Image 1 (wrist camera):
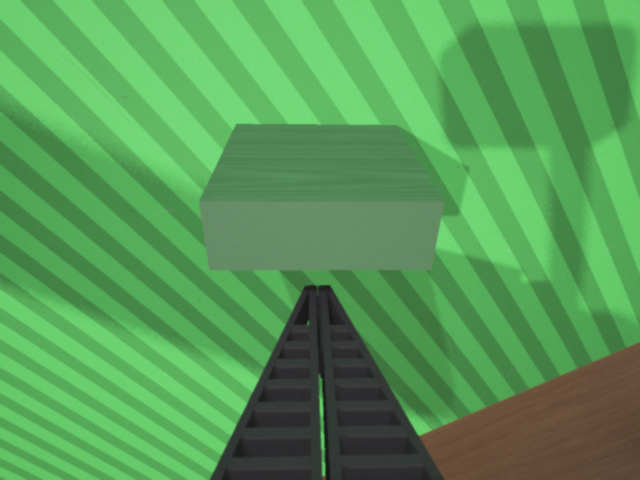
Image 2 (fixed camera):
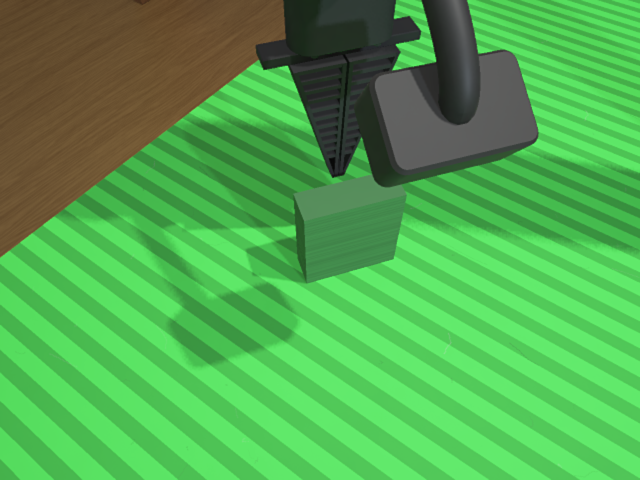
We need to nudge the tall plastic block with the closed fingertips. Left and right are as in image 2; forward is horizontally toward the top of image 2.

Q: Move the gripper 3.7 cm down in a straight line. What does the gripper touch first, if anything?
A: Nothing
